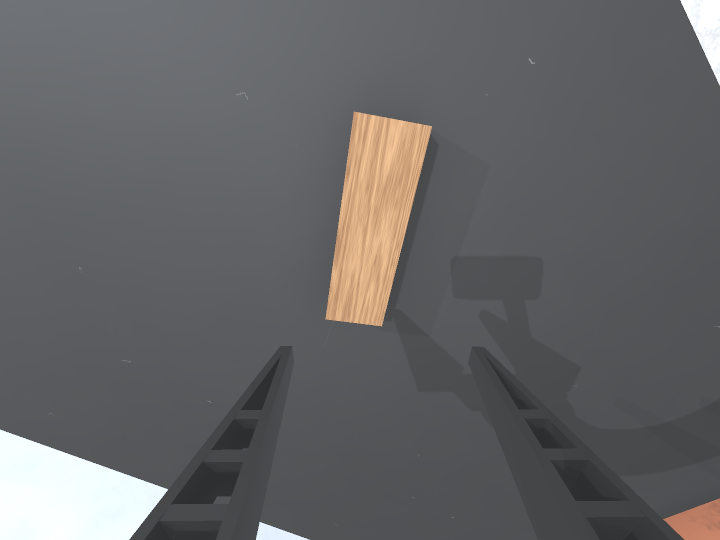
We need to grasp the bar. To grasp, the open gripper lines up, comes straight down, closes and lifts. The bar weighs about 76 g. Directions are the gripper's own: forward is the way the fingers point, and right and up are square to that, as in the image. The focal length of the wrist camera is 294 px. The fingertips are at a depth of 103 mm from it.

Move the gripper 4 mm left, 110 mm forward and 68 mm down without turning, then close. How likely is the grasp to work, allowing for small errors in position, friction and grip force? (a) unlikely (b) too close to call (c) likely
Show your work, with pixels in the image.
Open fingertips: (322, 318) and (400, 318)
Their height above the table: 9 mm
Way in: clear.
The fingers overlap it by 13 mm from their tips.
They meet a corner or a slope.
That's too steep for friction to hold.
Answer: a
